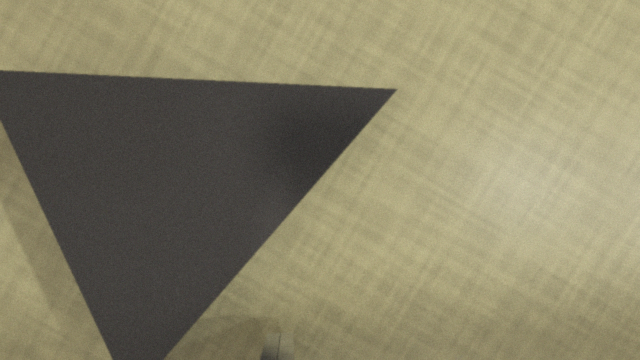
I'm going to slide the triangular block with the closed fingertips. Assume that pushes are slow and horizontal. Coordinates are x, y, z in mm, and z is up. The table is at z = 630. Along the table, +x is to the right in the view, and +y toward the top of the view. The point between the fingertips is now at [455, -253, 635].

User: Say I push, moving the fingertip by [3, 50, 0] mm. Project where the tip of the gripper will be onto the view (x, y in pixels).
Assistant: [296, 131]

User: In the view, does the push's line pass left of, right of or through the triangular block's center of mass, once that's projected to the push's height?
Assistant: Right of it

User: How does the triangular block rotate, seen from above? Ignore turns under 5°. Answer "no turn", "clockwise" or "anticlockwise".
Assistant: anticlockwise
